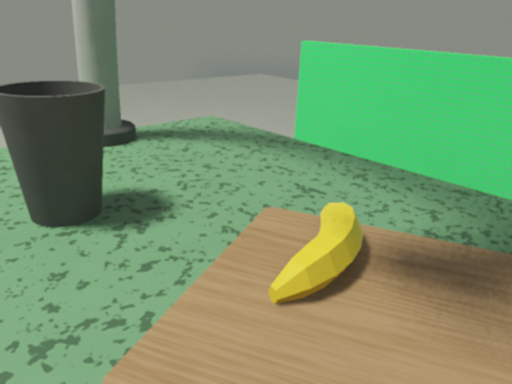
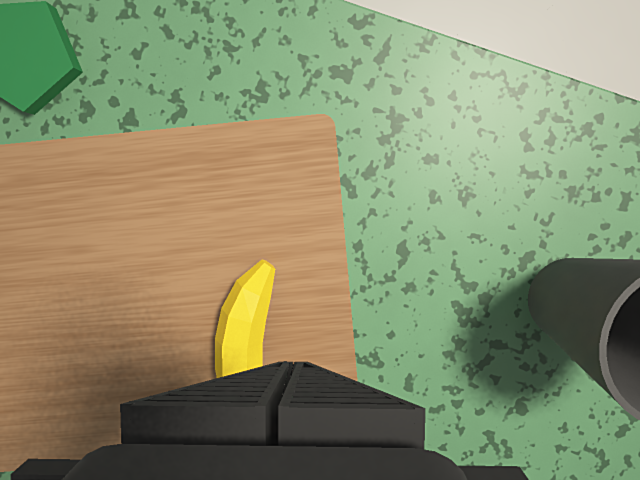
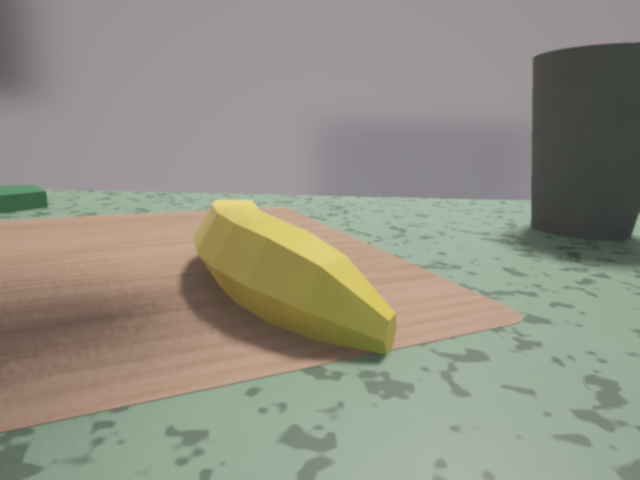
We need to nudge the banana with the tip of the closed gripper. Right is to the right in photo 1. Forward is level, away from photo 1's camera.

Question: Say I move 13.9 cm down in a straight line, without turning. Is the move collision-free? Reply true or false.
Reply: true
